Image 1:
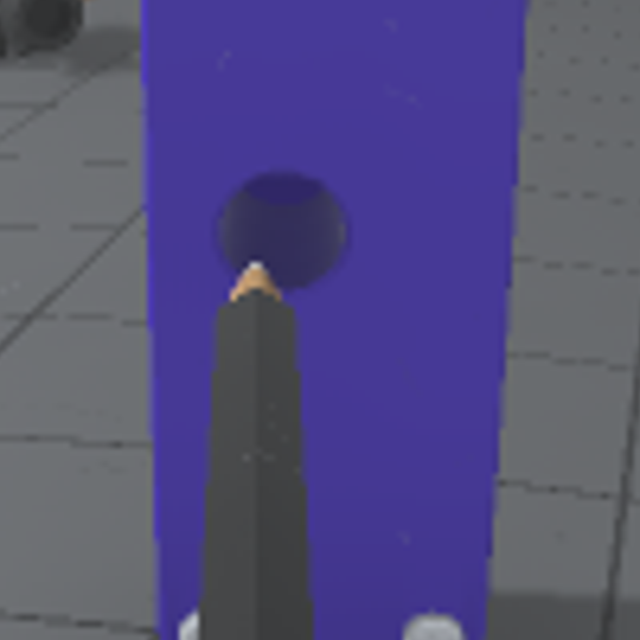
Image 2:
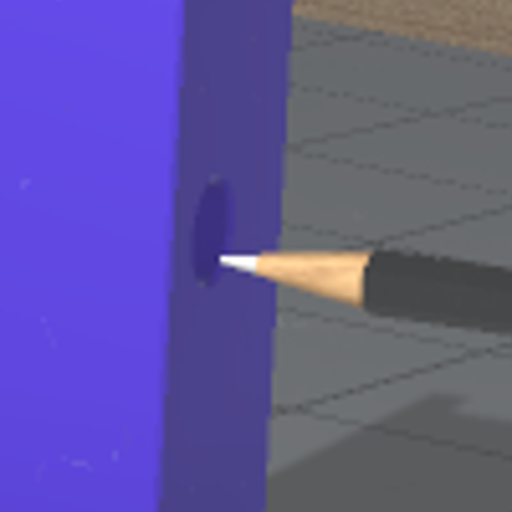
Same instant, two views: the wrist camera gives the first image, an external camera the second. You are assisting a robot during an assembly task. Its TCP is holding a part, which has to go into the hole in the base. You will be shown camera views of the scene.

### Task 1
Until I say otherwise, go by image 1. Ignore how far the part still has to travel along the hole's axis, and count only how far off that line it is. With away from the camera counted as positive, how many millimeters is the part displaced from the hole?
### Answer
2.4 mm

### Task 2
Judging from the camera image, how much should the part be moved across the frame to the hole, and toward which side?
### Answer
2.3 mm toward the right

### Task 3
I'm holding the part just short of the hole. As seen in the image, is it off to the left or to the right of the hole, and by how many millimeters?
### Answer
To the left, 2.3 mm
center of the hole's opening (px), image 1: (282, 235)
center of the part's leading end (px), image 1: (256, 264)
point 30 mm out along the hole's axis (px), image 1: (280, 345)
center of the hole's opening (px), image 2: (213, 232)
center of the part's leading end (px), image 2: (221, 259)
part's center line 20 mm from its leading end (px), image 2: (392, 284)
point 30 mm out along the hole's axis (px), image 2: (467, 270)
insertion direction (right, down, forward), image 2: [-0.97, -0.16, 0.18]
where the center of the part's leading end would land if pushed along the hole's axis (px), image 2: (204, 256)
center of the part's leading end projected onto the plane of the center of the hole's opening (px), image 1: (256, 258)
